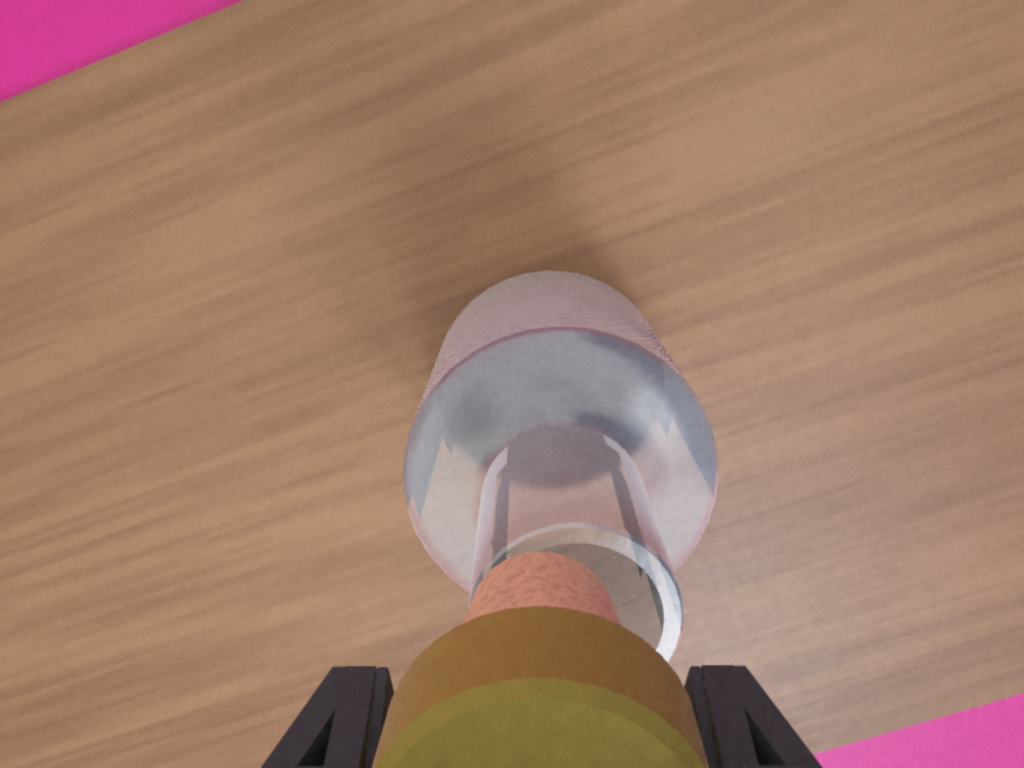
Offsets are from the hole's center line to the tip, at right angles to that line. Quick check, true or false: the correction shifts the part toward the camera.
False
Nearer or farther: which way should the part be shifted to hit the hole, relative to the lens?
Farther
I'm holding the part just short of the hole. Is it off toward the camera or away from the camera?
It's off toward the camera.
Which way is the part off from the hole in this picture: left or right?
left
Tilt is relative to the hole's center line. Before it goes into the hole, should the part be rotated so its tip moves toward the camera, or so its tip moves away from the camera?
It should be rotated so its tip moves toward the camera.
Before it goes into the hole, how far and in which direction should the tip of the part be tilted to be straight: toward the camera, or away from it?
2° toward the camera
